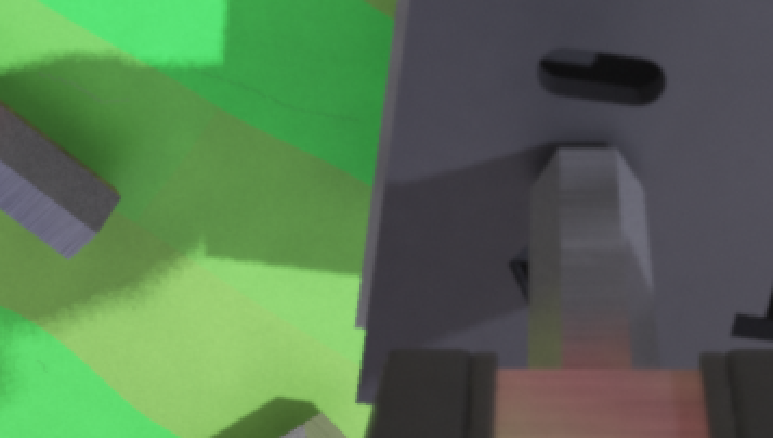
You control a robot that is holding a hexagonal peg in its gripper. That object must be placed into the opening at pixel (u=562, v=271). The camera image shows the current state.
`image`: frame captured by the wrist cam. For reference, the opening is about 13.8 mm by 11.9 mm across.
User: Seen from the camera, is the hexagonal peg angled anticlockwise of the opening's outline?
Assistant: Yes
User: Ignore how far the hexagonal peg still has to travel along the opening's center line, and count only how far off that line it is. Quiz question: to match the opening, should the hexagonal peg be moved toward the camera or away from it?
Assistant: Away from it
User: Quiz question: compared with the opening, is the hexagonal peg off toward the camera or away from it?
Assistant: Toward it
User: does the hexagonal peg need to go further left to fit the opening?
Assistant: yes
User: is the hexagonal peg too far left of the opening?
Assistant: no
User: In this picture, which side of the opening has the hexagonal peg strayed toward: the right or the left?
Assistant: It has strayed toward the right.
